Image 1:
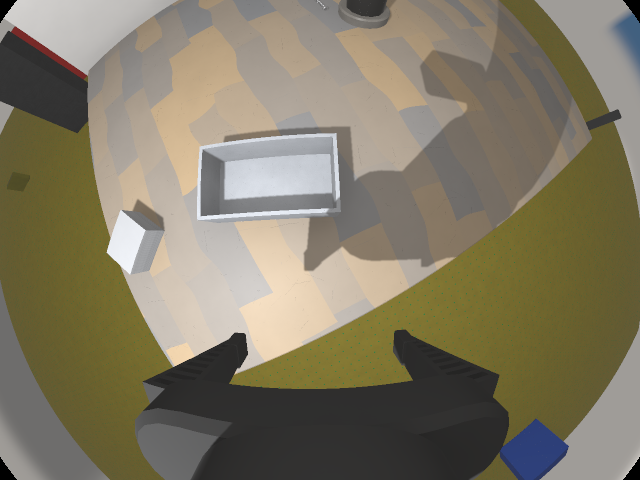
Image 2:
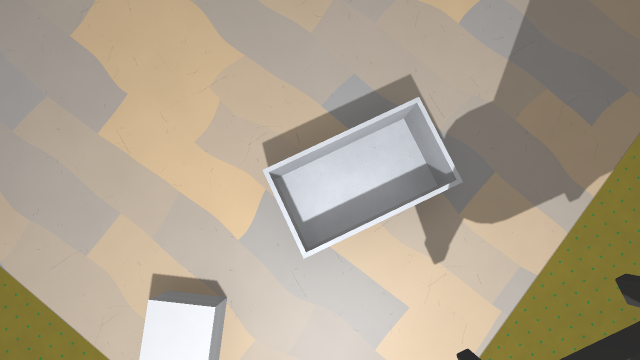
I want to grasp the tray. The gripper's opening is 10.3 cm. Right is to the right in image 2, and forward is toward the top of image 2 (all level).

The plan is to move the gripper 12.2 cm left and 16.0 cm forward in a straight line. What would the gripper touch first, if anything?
Nothing
